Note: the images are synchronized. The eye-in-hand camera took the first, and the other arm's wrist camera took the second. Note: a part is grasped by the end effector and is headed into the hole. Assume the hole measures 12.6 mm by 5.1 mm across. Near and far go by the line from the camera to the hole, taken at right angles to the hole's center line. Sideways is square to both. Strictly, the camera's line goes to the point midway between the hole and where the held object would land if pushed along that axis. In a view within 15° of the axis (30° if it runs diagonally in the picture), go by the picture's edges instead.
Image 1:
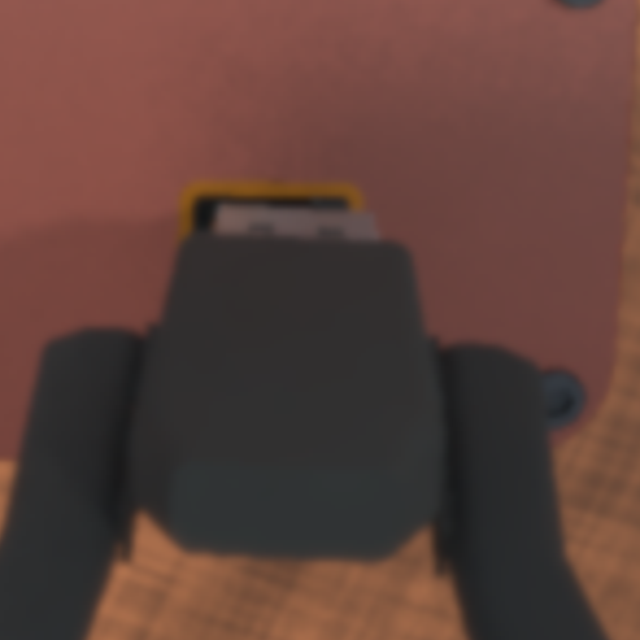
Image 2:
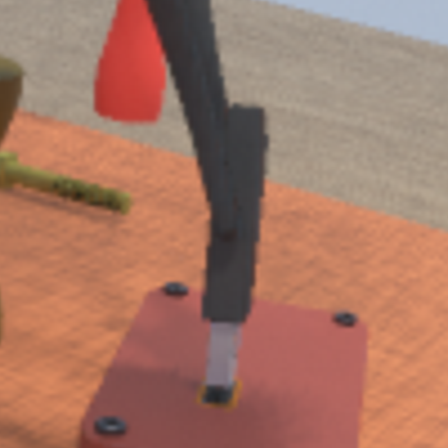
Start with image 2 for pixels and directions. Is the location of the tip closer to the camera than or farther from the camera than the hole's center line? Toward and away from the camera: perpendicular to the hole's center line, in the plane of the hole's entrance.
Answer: Closer
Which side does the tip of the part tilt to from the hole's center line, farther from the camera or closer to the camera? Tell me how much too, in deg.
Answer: 9° closer
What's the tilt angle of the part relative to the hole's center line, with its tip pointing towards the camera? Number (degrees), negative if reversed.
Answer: 9
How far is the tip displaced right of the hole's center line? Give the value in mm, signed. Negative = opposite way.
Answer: -0.1
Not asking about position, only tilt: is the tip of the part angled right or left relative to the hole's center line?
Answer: Right
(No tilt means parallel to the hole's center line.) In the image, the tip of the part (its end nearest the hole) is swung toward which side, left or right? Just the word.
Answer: right
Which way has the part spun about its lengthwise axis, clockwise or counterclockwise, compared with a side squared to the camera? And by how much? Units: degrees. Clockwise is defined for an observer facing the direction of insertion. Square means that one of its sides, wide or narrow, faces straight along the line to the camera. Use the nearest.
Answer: Can't tell exactly from this view: somewhere between 20° clockwise and 11° counterclockwise. I'd look again from closer, or from another side.
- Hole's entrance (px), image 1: (270, 225)
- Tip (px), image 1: (295, 235)
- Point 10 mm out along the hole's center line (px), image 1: (289, 258)
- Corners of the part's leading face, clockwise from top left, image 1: (219, 204), (374, 211), (371, 265), (217, 258)
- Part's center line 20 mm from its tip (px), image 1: (292, 323)
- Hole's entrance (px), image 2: (219, 391)
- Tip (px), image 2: (220, 379)
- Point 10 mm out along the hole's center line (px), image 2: (226, 341)
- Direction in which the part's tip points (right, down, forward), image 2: [-0.12, 0.97, 0.23]
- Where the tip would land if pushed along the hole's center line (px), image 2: (218, 394)
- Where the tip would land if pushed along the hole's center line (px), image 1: (290, 226)
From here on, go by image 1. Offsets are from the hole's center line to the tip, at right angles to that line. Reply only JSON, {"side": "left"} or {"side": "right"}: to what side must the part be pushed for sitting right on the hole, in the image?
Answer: {"side": "left"}
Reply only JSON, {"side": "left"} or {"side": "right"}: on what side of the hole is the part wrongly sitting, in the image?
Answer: {"side": "right"}
